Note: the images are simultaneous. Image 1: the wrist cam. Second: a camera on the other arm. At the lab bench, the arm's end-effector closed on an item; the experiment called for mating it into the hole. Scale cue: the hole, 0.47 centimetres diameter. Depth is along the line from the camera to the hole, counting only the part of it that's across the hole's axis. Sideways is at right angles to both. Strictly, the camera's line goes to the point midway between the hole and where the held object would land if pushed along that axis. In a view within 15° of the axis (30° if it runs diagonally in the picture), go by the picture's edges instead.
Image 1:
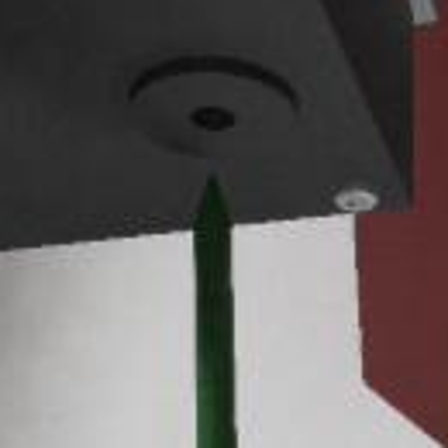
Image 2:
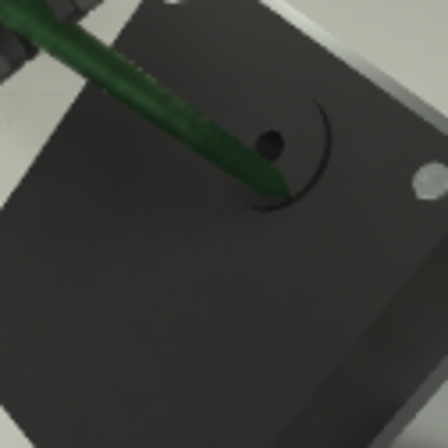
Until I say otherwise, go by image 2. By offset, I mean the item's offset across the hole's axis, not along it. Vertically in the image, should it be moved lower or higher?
Higher
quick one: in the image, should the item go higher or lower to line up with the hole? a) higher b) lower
a
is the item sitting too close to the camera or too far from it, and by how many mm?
too close to the camera, 7.8 mm
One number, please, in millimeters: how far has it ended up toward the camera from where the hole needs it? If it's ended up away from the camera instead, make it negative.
+7.8 mm
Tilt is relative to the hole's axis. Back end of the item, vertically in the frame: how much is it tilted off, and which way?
4°, up
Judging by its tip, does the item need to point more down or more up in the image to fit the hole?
up
